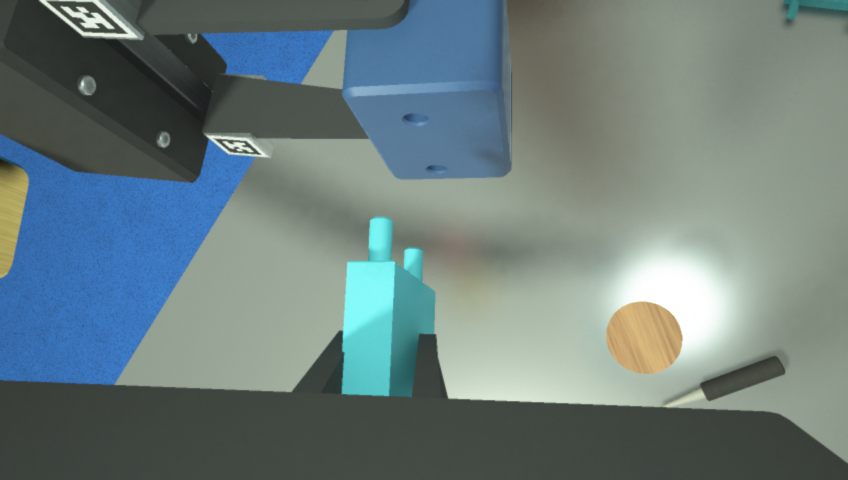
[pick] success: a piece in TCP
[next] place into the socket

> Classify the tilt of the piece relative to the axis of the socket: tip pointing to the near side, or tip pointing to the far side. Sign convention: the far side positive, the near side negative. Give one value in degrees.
-2

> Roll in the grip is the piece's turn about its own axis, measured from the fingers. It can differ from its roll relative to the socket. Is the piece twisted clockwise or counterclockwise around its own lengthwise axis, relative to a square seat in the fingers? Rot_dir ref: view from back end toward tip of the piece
counterclockwise

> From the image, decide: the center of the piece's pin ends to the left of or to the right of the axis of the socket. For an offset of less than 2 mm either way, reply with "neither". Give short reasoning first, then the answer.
Tip at (399,235), socket at (427,146)
Gap along the axis ≈ 24.8 mm
Pushed straight in, it lands at (404,139)
Its miss has a component of 23.3 px left
Scale that way ≈ 3.94 px/mm
Offset = 23.3 / 3.94 = 5.9 mm
Answer: left

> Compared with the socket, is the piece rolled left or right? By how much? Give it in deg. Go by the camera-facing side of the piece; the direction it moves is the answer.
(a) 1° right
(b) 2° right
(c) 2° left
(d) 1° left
c

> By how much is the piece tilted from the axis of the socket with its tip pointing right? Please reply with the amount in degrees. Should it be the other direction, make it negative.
0

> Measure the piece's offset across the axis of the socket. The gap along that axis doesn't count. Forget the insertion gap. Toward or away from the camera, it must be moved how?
Away from the camera

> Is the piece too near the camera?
Yes

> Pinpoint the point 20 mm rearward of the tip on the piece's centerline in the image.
(395,318)

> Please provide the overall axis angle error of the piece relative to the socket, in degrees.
2
